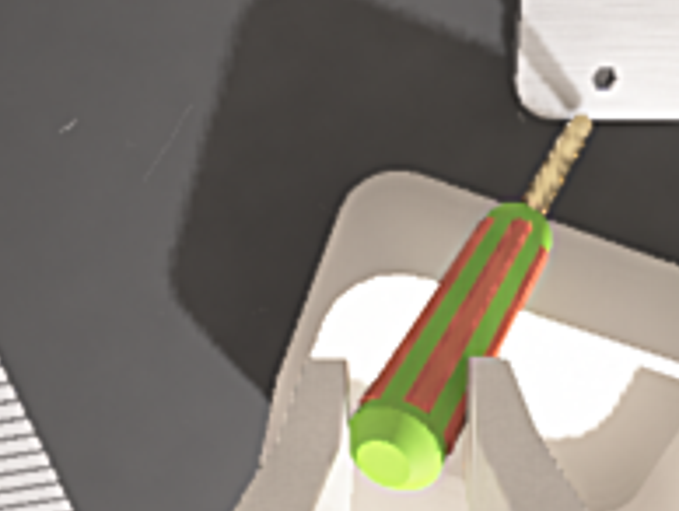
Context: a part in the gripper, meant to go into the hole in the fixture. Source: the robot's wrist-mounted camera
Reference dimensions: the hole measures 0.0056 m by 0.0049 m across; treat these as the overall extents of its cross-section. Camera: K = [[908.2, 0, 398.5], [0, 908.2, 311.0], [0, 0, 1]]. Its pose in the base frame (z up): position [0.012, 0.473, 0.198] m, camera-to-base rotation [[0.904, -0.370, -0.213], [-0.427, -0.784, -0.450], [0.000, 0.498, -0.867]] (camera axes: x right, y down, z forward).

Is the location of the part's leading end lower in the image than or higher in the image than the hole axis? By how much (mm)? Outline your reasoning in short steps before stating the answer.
Tip at (581, 122), hole at (604, 78)
Gap along the axis ≈ 4.4 mm
Pushed straight in, it lands at (578, 117)
Its miss has a component of 38.4 px down in the image
Scale that way ≈ 4.1 px/mm
Offset = 38.4 / 4.1 = 9.4 mm
So: 9.4 mm lower

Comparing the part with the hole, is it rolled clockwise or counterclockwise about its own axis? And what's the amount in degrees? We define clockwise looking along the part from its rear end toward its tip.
Unclear from this view: probably between 8 degrees clockwise and 29 degrees counterclockwise. A closer look or another angle would help.

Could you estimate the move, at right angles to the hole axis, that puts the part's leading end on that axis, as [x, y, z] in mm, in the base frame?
[8.9, 6.2, 0.0]

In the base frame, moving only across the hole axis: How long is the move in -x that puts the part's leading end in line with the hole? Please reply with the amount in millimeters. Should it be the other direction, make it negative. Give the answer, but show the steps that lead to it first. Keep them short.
Move right ≈ 5.4 mm, along [0.90, -0.43, 0.00]
Move down in the image ≈ -9.4 mm, along [-0.43, -0.90, 0.00]
x: 5.4 × 0.9 + -9.4 × -0.43 = 8.9 mm
So: -8.9

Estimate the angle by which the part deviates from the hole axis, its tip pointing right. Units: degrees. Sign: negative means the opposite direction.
20

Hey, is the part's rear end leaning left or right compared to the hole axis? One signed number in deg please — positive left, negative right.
20

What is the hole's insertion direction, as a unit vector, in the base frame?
[0.00, 0.00, -1.00]

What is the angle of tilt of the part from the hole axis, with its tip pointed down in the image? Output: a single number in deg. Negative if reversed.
-1

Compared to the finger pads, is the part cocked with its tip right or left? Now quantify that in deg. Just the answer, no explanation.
20 degrees right

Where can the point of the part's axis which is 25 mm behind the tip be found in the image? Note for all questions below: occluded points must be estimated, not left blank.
(560, 159)

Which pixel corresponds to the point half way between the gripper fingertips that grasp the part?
(408, 415)

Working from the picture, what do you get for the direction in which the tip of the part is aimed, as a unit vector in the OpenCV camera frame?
[0.35, -0.49, 0.80]

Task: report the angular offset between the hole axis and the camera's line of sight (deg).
20

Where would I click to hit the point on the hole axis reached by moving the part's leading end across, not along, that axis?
(608, 84)
